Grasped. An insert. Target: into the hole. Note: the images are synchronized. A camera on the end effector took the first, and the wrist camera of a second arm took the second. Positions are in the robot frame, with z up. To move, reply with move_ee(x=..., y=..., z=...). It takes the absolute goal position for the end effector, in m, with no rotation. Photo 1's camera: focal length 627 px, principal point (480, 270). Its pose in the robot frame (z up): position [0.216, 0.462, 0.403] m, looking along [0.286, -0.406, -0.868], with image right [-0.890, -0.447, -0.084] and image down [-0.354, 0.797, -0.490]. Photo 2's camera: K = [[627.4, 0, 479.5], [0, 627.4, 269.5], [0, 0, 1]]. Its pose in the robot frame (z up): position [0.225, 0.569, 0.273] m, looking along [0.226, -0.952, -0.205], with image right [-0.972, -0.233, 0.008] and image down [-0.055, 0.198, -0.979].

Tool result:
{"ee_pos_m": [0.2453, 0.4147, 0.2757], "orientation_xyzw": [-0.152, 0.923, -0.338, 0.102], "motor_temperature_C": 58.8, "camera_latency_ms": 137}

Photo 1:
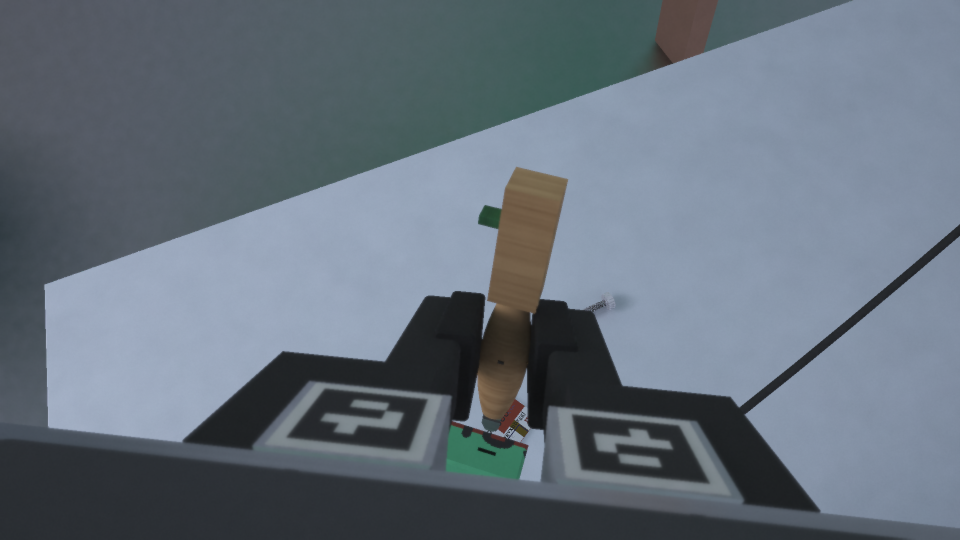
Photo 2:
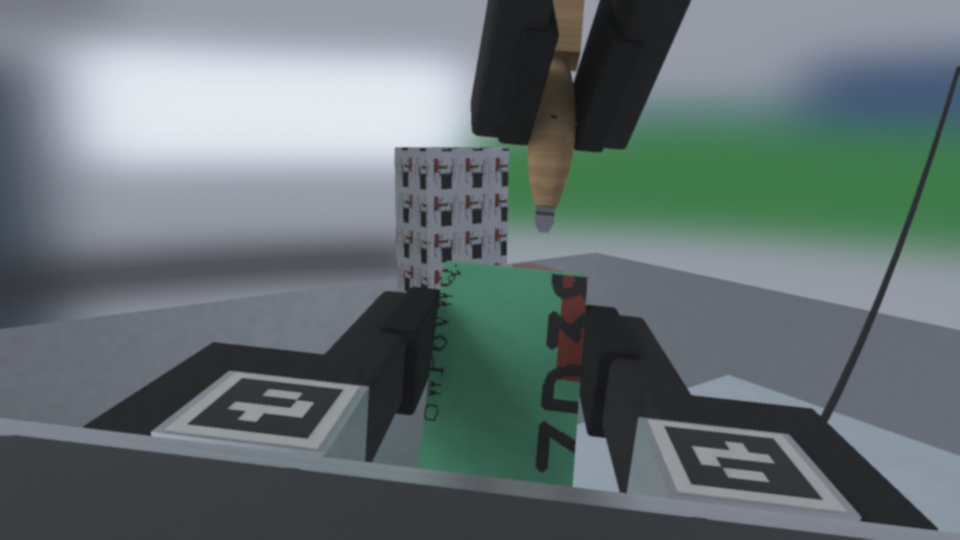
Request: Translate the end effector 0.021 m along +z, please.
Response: move_ee(x=0.2453, y=0.4147, z=0.2967)

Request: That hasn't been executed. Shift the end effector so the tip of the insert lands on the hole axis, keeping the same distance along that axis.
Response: move_ee(x=0.2452, y=0.4134, z=0.2751)
